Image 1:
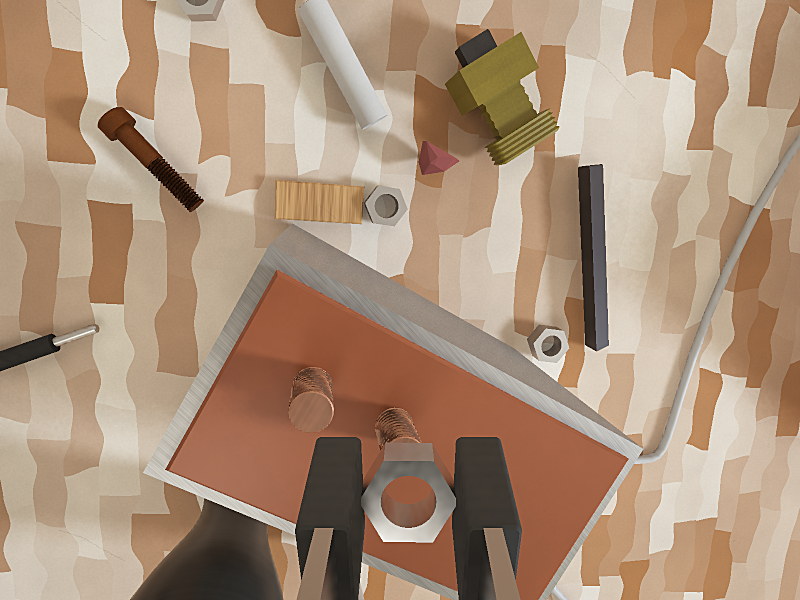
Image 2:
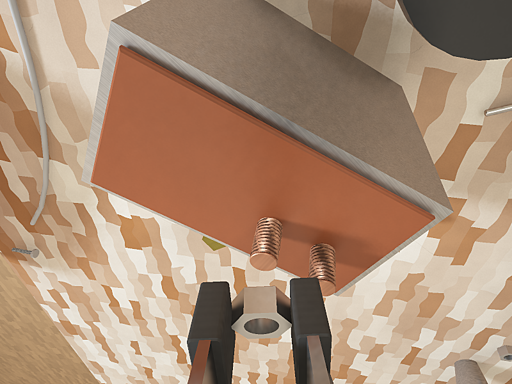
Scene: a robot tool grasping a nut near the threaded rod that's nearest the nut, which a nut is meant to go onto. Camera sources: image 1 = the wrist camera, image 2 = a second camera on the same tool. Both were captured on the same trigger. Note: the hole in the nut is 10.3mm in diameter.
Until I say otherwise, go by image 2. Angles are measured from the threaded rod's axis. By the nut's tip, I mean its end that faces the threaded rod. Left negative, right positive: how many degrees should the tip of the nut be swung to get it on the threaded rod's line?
10°

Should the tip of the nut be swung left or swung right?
It should be swung right.

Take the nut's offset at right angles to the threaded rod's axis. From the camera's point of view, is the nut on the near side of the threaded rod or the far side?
The far side.

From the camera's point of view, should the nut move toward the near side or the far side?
Toward the near side.

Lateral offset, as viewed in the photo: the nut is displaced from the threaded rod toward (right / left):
Right

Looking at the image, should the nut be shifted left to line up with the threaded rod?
Yes
